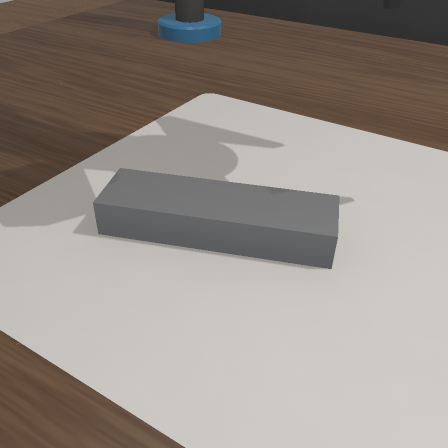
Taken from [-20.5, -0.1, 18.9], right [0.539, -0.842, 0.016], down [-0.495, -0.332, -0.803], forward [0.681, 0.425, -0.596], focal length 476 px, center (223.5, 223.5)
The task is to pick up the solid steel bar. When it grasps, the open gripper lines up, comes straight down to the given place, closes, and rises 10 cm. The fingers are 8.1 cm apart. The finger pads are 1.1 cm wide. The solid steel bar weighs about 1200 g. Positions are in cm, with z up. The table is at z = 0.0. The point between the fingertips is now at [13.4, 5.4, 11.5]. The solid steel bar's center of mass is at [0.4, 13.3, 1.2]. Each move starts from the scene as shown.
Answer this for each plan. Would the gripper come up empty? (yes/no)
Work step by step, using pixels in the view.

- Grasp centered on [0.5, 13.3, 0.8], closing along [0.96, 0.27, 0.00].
Open fingertips: [199, 258] and [236, 187]
Their height above the table: 0.8 cm
Way in: clear.
The fingers overlap it by 1.7 cm from their tips.
Width at the pads: 4.4 cm
Once gripped, the pads press on it about 5° from head-on.
Weight: about 1200 g
Center of mass: [218, 215], 0.1 cm horizontally from the middle of where it's gripped
The pads can hold that.
Answer: no

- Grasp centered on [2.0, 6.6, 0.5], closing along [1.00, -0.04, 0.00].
Open fingertips: [292, 285] and [350, 216]
Their height above the table: 0.5 cm
Way in: clear.
The fingers overlap it by 2.0 cm from their tips.
They meet a corner or a slope.
That's too steep for friction to hold.
Answer: yes

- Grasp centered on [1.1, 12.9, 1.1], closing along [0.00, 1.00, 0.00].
Open fingertips: [179, 193] and [285, 233]
Their height above the table: 1.1 cm
Way in: a finger hits the solid steel bar at [290, 224].
Answer: yes

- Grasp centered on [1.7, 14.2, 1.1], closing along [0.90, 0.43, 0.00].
Open fingertips: [209, 239] and [226, 172]
Their height above the table: 1.1 cm
Way in: clear.
The fingers overlap it by 1.3 cm from their tips.
Width at the pads: 4.3 cm
Once gripped, the pads press on it head-on.
Weight: about 1200 g
Center of mass: [218, 215], 0.2 cm horizontally from the middle of where it's gripped
The pads can hold that.
Answer: no

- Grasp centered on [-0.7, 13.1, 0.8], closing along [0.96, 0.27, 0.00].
Open fingertips: [190, 271] and [230, 196]
Their height above the table: 0.8 cm
Way in: clear.
The fingers overlap it by 1.7 cm from their tips.
Width at the pads: 4.4 cm
Once gripped, the pads press on it head-on.
Weight: about 1200 g
Center of mass: [218, 215], 0.1 cm horizontally from the middle of where it's gripped
The pads can hold that.
Answer: no
